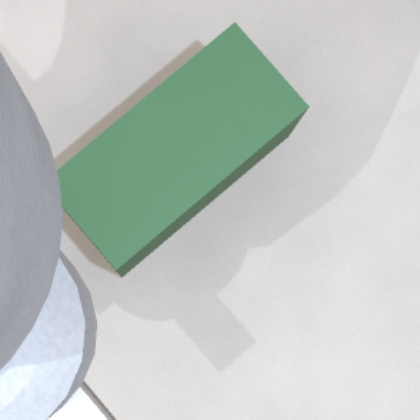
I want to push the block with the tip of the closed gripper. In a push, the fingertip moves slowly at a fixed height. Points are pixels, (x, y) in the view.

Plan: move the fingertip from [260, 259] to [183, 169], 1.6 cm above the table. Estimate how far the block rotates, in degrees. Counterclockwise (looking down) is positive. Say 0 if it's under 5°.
0
